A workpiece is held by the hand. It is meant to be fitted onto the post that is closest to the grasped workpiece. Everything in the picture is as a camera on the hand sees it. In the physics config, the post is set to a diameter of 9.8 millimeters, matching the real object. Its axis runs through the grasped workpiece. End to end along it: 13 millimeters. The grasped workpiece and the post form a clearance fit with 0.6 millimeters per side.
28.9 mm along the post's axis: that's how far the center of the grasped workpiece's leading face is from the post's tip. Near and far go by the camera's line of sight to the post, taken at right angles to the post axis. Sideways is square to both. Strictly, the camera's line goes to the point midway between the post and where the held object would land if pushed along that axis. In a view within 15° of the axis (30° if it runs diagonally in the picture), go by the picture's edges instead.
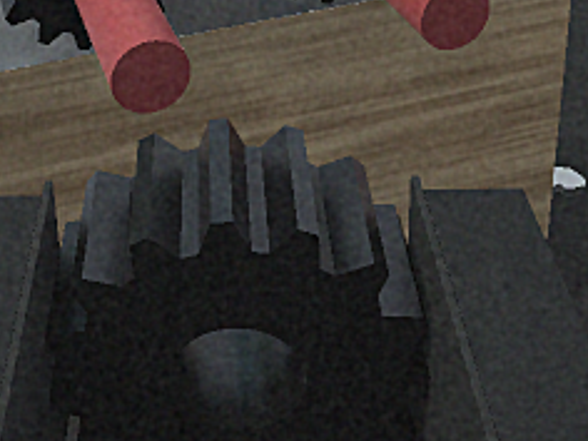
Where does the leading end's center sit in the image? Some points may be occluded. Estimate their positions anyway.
(232, 262)
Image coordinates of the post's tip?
(151, 77)
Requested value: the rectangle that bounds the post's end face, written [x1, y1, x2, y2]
[110, 40, 190, 113]
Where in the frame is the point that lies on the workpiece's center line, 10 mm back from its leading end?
(236, 353)
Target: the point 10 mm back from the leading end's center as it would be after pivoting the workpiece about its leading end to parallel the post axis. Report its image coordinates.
(273, 348)
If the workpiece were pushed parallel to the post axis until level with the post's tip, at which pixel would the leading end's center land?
(151, 89)
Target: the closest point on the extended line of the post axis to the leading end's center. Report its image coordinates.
(233, 248)
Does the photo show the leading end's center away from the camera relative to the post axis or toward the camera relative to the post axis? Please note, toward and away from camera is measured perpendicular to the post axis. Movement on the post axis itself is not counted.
Away
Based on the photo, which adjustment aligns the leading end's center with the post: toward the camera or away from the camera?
Toward
